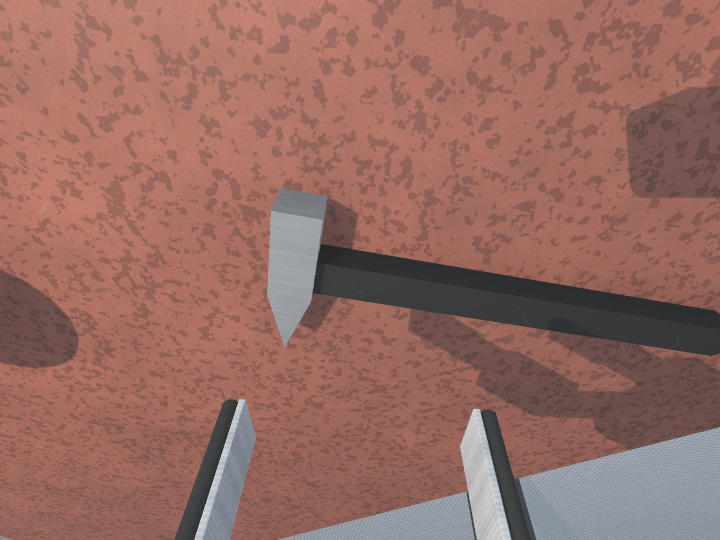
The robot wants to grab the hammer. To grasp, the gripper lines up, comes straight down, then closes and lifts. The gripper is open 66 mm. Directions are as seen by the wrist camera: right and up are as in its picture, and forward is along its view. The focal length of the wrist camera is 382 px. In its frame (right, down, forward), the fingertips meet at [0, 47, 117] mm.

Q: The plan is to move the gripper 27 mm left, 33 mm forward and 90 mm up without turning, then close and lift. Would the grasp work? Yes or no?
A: No

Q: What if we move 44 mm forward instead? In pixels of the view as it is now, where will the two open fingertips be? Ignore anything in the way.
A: [281, 377] and [436, 383]

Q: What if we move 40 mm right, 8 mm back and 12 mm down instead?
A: [384, 473] and [616, 483]
